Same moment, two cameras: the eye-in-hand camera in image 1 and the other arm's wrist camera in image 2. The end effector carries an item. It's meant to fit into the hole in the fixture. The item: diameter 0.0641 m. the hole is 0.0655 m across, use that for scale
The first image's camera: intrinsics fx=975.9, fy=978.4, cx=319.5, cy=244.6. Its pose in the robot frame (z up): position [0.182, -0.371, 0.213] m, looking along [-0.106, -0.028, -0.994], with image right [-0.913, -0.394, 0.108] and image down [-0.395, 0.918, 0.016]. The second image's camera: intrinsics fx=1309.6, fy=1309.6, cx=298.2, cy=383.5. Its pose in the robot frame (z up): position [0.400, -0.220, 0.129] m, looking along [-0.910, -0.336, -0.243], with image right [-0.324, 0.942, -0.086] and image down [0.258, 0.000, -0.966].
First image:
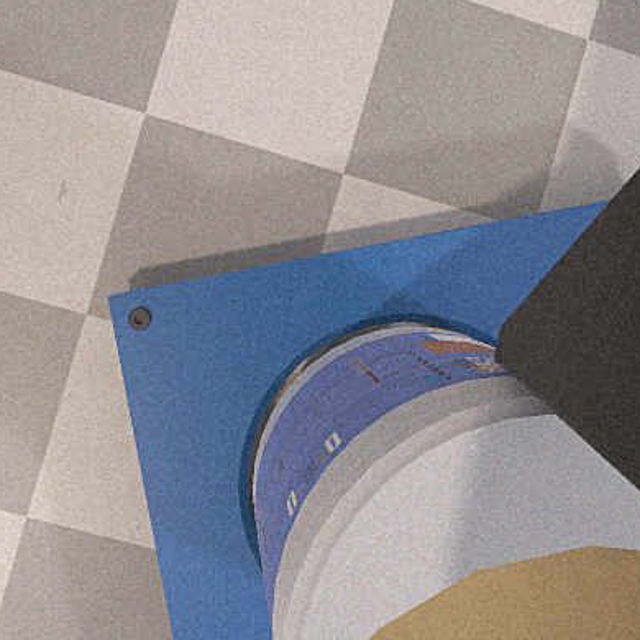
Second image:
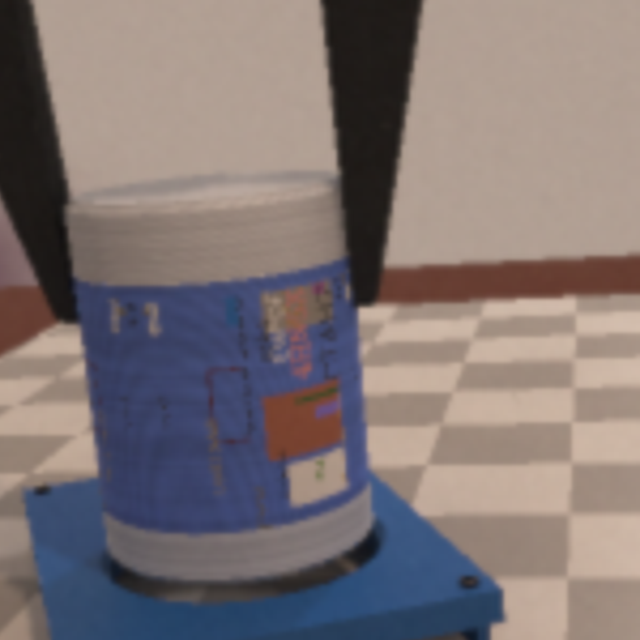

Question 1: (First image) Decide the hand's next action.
It's lined up and straight, so guide it straight in.
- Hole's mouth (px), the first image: [406, 481]
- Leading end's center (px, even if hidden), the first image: [409, 482]
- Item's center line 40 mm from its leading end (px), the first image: [457, 545]
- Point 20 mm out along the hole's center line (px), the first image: [427, 509]
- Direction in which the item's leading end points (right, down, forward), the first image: [-0.11, -0.02, 0.99]
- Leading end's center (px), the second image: [241, 535]
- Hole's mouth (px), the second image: [243, 543]
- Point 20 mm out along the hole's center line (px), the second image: [235, 465]
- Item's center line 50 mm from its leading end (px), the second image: [221, 333]
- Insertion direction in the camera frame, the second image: [0.09, 0.97, 0.24]
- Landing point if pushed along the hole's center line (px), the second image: [242, 543]
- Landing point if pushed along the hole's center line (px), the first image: [407, 479]
